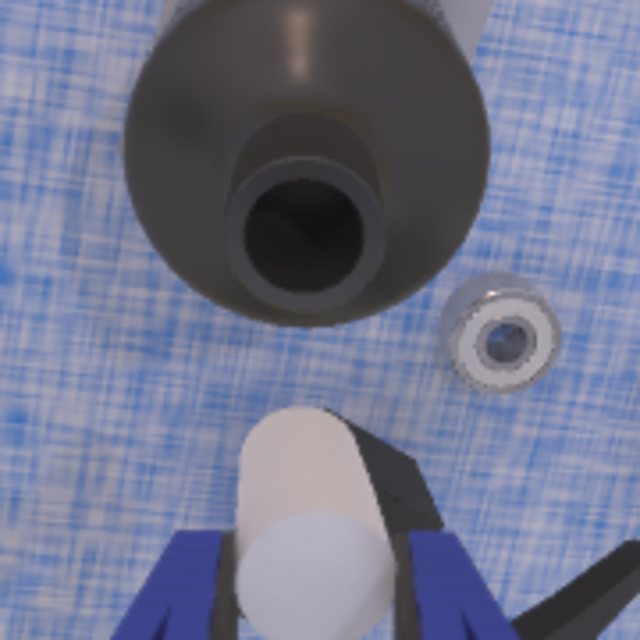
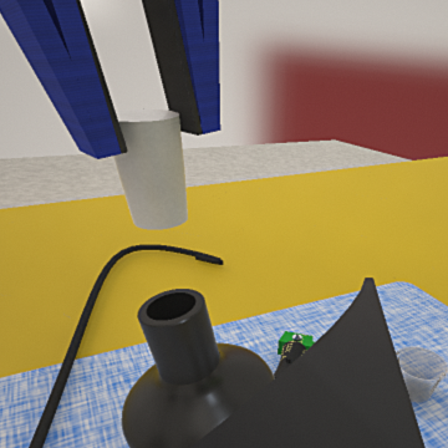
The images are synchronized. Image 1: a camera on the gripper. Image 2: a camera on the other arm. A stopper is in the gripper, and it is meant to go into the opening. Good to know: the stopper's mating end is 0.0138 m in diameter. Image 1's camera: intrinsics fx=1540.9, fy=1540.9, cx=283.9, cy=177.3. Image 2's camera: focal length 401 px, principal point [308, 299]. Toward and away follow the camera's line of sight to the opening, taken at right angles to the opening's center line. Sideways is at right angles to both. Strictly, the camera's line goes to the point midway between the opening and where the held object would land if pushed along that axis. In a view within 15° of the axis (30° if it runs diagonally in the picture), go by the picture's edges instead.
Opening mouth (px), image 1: [304, 236]
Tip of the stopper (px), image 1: [299, 459]
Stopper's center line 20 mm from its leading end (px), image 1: [315, 567]
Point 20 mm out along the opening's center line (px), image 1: [302, 292]
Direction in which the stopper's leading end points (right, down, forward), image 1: [-0.06, -0.32, 0.94]
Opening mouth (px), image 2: [171, 305]
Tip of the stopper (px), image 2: [161, 219]
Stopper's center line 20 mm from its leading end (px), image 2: [144, 127]
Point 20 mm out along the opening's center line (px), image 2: [151, 246]
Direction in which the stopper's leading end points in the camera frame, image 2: [-0.03, 0.83, 0.55]
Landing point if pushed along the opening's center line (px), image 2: [193, 325]
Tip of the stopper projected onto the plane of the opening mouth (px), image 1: [301, 345]
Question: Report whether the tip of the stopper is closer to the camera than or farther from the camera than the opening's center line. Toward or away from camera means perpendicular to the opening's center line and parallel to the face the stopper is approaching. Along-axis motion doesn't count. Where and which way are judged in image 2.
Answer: Closer
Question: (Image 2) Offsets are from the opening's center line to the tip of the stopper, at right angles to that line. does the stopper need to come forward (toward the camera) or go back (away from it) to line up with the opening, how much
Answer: back, 13.6 mm
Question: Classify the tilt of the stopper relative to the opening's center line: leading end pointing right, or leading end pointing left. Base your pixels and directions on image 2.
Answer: Left
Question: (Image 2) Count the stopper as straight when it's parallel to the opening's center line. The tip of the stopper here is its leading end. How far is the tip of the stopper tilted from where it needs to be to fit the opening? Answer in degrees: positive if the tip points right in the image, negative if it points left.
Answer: -5.6°
